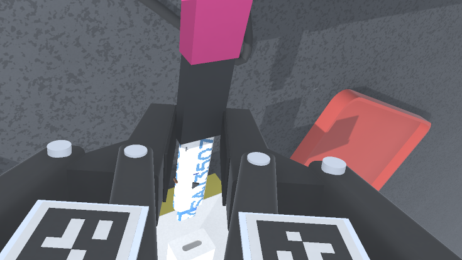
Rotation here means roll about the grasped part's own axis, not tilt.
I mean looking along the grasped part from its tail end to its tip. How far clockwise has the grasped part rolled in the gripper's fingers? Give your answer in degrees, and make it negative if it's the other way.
-29

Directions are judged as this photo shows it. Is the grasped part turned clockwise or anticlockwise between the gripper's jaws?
anticlockwise

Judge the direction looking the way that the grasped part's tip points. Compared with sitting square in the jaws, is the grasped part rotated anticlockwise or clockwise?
anticlockwise

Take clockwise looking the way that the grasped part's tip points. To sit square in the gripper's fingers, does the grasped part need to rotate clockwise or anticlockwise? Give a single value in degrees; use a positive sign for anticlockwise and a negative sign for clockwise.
-29
